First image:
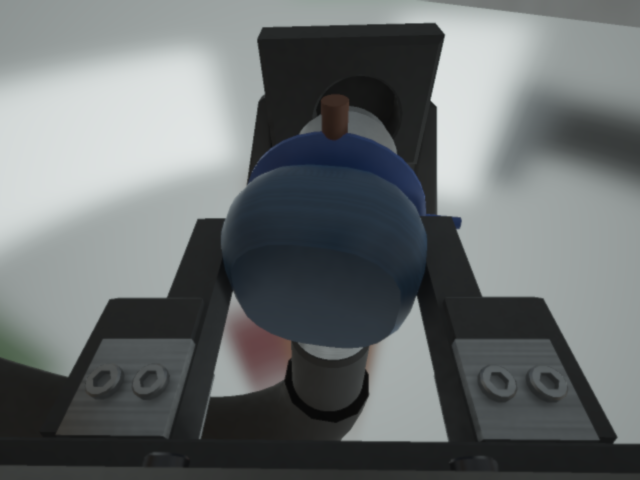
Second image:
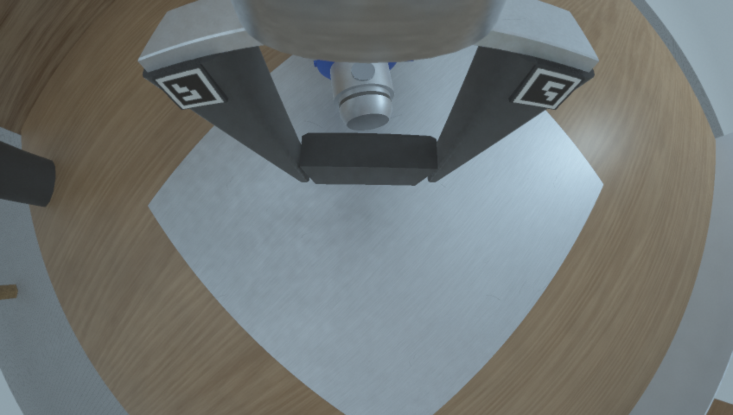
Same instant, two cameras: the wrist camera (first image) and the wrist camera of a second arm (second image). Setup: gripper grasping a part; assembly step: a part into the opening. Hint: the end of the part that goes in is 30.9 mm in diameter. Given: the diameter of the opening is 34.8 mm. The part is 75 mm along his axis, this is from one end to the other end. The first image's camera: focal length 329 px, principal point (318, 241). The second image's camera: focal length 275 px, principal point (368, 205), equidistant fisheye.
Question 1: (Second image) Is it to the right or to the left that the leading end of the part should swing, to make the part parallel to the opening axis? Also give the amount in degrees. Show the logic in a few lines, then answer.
Leading end at (367, 122)
30 mm back along its center line: (360, 78)
If it were straight, that would be at (368, 78)
The difference has a component of 7.5 px to the left
At about 1.64 px/mm, that's 7.5 / 1.64 = 4.6 mm
Its tail end leans asin(4.6 / 30) = 9° that way, so its leading end points to the right
Final answer: 9° left

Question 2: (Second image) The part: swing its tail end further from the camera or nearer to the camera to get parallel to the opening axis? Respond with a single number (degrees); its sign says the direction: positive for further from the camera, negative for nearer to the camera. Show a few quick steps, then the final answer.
Leading end at (367, 122)
30 mm back along its center line: (360, 78)
If it were straight, that would be at (368, 78)
The difference has a component of 0.1 px nearer to the camera
At about 0.82 px/mm, that's 0.1 / 0.82 = 0.1 mm
Its tail end leans asin(0.1 / 30) = 0° that way
Final answer: 0
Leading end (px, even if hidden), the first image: (348, 138)
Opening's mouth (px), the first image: (356, 121)
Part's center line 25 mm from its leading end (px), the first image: (340, 176)
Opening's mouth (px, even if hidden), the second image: (374, 145)
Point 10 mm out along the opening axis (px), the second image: (374, 128)
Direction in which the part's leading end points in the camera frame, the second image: [0.14, 0.99, -0.08]
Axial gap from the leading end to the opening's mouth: 13.8 mm
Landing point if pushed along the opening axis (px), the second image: (367, 145)
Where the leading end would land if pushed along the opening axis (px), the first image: (347, 121)

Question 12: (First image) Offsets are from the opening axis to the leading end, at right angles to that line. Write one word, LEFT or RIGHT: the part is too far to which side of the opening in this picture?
LEFT

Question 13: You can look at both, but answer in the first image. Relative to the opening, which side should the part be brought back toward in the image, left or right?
Right
